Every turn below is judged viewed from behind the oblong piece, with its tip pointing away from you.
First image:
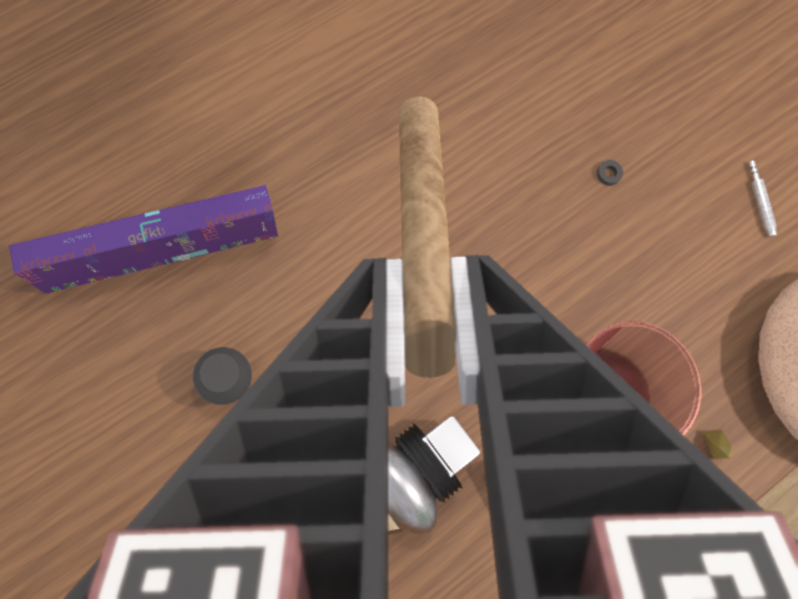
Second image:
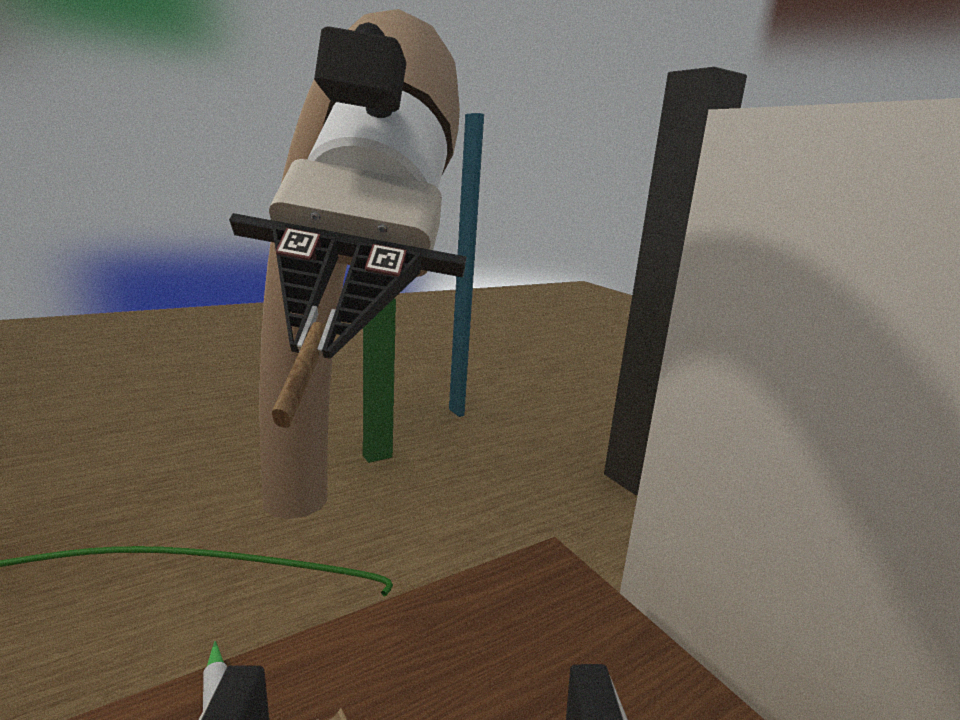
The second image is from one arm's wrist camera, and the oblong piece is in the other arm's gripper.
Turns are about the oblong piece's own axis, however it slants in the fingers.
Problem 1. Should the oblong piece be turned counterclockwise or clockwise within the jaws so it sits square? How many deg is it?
0 degrees
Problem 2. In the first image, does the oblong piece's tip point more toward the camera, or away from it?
away
